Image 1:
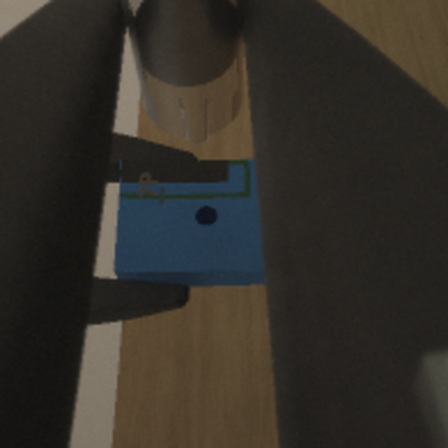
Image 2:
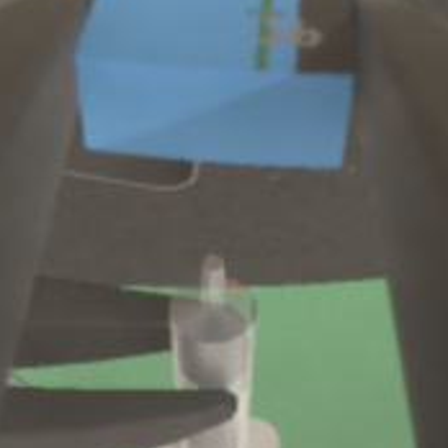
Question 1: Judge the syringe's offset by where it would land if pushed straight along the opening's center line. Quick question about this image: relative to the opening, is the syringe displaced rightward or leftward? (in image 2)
It's displaced leftward.
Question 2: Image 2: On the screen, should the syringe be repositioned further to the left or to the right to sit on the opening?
It should be repositioned further to the right.
